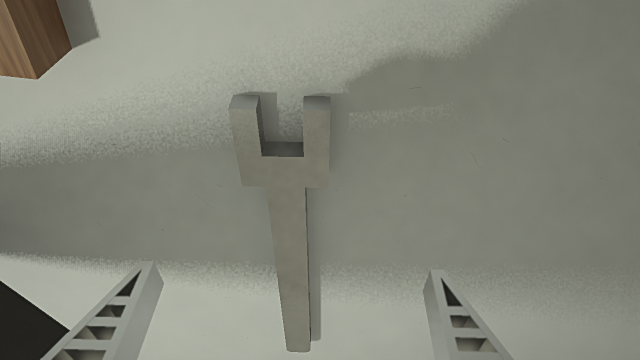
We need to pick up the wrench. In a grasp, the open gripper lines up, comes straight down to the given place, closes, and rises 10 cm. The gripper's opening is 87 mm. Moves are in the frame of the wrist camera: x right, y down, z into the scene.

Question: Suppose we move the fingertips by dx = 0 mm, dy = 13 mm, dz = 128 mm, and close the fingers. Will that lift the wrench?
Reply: Yes.
